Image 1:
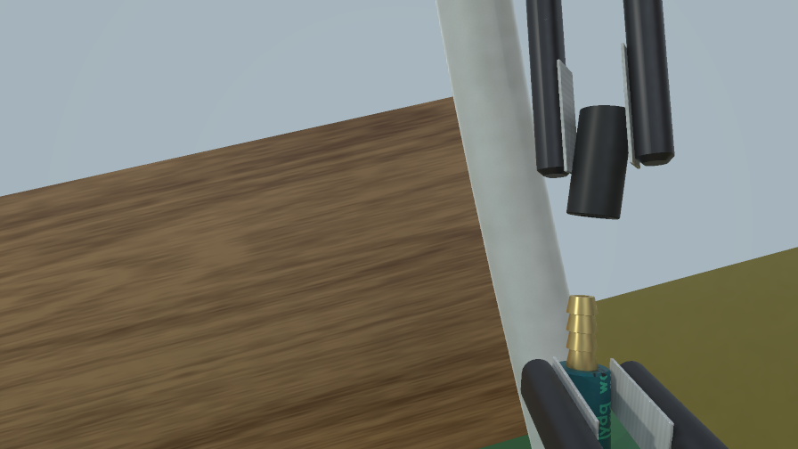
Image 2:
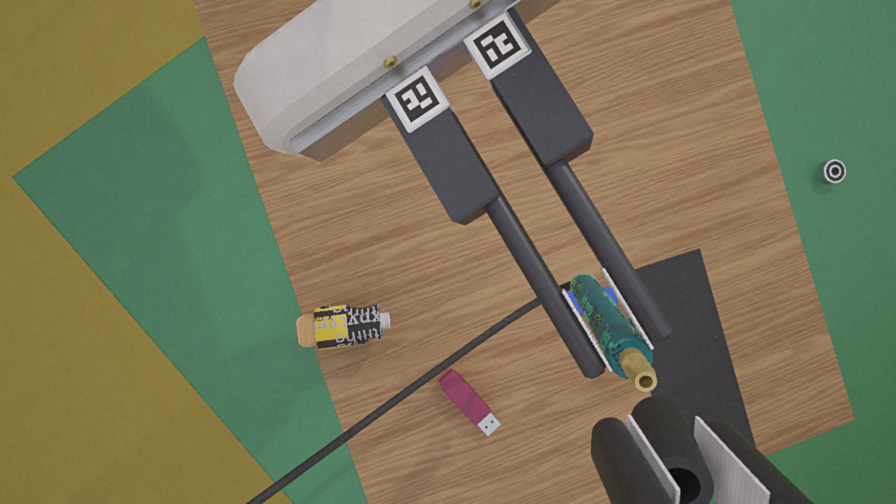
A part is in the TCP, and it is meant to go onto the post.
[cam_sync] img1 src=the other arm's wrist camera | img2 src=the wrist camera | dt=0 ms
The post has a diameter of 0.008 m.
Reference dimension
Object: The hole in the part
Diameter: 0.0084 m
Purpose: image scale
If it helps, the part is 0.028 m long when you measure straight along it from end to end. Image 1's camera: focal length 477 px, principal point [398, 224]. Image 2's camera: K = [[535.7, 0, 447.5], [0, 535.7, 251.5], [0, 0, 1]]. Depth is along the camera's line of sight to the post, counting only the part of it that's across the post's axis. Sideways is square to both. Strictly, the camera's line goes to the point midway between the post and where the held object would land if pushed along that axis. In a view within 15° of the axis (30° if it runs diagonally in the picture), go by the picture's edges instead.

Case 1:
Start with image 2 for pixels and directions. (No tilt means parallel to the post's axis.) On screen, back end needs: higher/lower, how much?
Higher, 2°

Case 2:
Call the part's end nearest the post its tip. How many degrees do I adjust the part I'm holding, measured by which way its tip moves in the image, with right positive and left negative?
-7°

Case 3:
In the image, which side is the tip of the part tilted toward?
Right

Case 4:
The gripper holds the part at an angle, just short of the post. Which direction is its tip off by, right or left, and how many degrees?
Right, 7 degrees

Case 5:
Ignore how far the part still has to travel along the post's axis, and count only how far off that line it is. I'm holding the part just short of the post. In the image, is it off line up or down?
down

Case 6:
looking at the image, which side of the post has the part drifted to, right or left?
left

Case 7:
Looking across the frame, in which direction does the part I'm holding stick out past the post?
To the left.

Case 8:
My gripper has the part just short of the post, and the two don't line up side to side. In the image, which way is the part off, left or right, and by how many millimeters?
Left, 2.3 mm
